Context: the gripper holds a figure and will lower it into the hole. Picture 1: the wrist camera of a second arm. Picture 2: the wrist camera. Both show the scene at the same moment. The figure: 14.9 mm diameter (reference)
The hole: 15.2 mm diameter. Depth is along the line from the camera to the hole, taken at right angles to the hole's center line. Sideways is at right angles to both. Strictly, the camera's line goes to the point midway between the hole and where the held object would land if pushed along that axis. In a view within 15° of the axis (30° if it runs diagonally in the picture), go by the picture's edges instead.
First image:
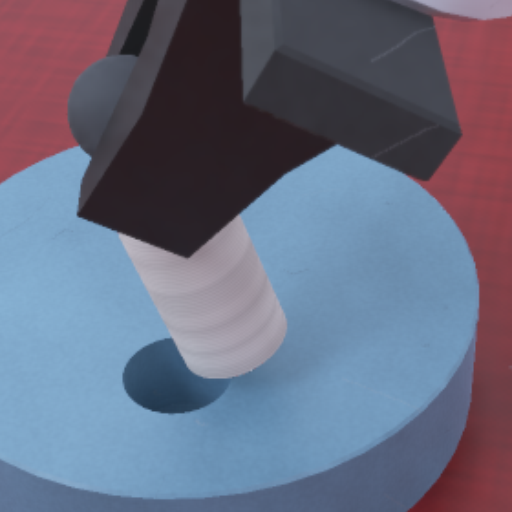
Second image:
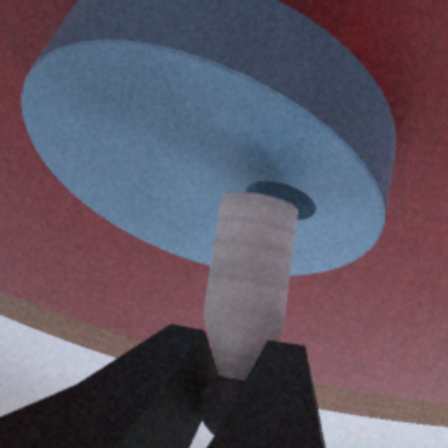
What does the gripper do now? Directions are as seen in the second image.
Swing the figure's rear end 6.3 degrees to the left and 16.0 degrees toward the viewer, pivoting on its leading end. Move the figure 4 mm to the right and 7 mm away from the viewer. Then guide it straight in.
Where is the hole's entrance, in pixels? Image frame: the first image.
x=177, y=374
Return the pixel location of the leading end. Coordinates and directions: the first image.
x=236, y=340
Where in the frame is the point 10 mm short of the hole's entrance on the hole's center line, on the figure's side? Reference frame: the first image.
x=171, y=320
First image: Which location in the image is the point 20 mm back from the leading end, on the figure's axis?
x=182, y=231
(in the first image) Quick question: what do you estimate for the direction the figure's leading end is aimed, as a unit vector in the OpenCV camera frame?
[0.32, 0.74, 0.60]
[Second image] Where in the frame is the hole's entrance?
x=280, y=201
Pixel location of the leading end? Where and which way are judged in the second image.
x=260, y=202
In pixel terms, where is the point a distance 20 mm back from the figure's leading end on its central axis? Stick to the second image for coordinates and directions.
x=245, y=306
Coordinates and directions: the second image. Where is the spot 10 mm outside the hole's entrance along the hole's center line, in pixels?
x=269, y=244
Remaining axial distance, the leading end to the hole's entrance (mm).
5 mm
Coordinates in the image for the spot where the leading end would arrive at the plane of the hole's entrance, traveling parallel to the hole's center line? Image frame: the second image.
x=267, y=178
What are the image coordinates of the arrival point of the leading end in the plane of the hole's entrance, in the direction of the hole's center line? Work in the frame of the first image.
x=238, y=369
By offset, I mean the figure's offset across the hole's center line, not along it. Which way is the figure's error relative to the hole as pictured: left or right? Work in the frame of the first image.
Right
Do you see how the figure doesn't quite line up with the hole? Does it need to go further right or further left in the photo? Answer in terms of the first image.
It needs to go further left.
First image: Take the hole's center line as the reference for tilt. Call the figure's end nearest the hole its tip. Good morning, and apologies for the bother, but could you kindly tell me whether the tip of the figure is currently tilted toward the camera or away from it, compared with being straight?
Toward
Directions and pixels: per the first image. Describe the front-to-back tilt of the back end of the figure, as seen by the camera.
Leaning away from the camera
